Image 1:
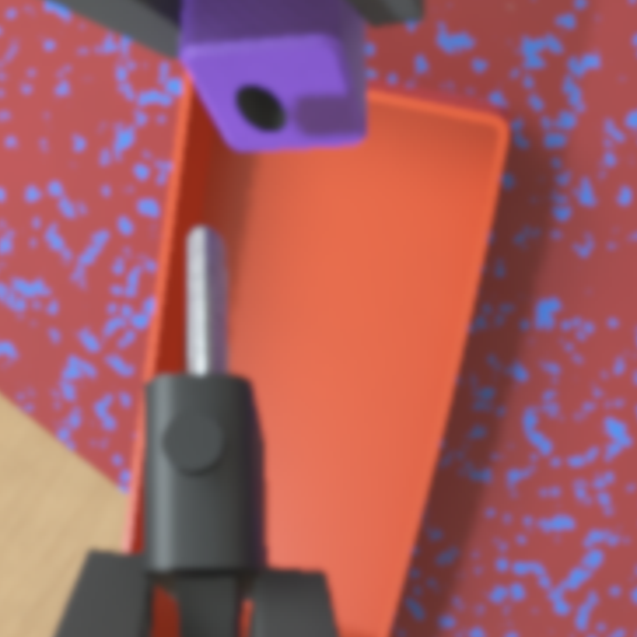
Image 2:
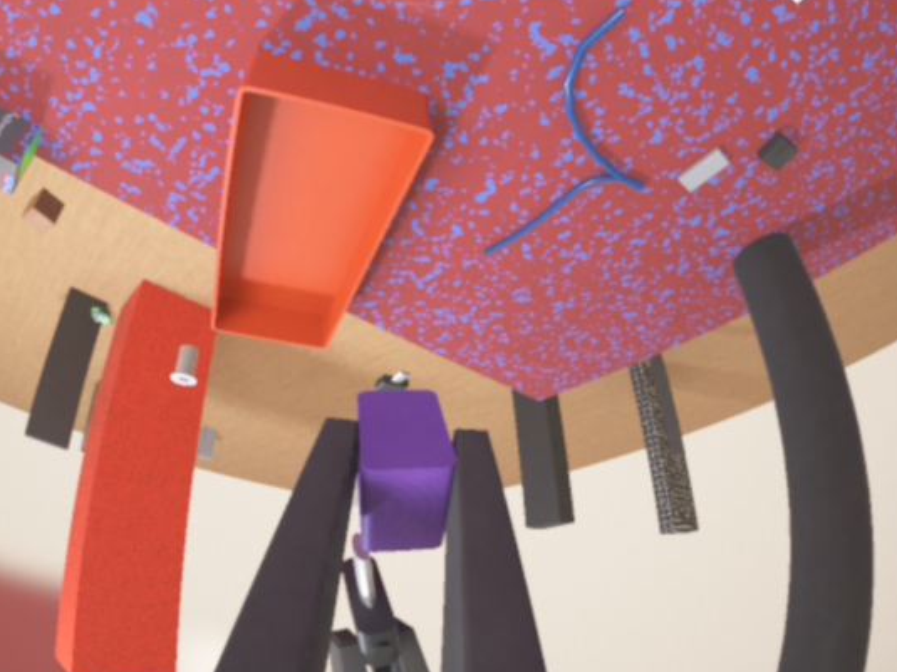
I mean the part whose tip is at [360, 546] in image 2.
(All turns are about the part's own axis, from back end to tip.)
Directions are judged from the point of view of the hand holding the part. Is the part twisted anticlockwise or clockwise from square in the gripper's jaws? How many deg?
anticlockwise, 7°
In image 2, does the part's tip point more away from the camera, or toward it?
toward
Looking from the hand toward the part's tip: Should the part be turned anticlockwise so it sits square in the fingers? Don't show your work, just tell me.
no
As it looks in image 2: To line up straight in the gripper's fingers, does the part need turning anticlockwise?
yes
